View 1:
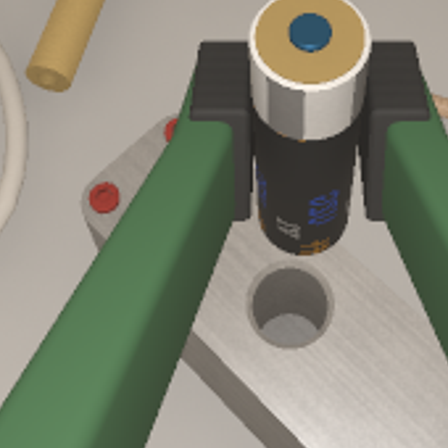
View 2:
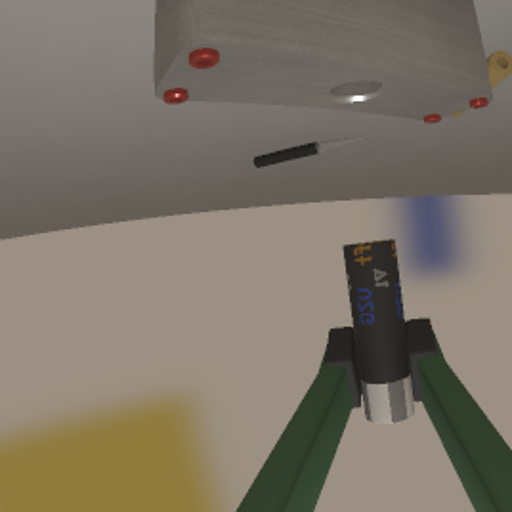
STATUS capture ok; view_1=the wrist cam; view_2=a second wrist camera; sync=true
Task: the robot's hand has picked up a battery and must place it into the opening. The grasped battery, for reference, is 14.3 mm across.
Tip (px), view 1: (303, 212)
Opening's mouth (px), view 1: (290, 303)
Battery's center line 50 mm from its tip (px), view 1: (310, 35)
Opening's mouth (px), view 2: (356, 92)
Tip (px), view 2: (368, 241)
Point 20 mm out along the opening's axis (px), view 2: (365, 160)
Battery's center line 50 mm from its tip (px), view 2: (390, 415)
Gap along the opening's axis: 42 mm
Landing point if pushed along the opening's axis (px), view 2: (350, 93)
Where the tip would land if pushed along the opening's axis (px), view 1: (299, 302)
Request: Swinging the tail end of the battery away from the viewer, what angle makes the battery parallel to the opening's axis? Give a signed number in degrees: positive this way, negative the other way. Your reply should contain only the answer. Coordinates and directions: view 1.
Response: 0
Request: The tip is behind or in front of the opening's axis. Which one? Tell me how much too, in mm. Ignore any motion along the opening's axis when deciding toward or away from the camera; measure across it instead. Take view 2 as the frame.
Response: 0 mm
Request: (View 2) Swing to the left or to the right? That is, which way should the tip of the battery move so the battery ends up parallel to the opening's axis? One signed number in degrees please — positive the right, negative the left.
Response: 0
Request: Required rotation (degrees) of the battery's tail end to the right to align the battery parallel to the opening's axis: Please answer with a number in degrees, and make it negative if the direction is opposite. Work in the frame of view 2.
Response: 0
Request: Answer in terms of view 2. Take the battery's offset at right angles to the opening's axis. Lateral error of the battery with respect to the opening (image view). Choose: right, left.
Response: Left
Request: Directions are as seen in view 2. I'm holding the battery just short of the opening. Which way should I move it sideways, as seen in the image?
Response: Right.
